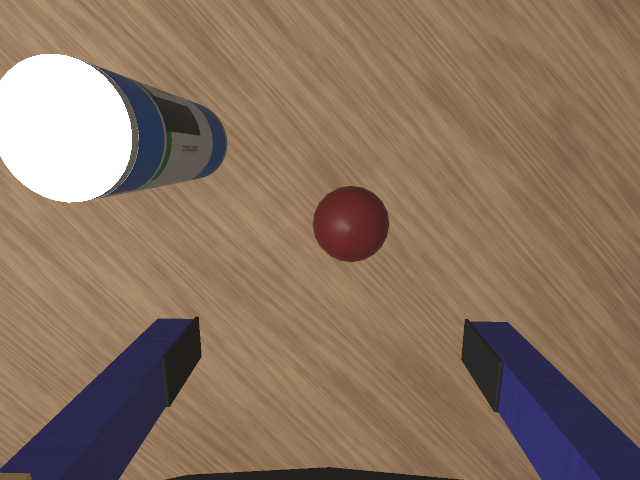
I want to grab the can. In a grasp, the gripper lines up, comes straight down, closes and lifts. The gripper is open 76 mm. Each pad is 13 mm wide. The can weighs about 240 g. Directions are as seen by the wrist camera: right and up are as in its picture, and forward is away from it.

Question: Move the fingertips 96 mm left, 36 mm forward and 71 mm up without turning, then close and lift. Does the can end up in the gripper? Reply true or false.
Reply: true
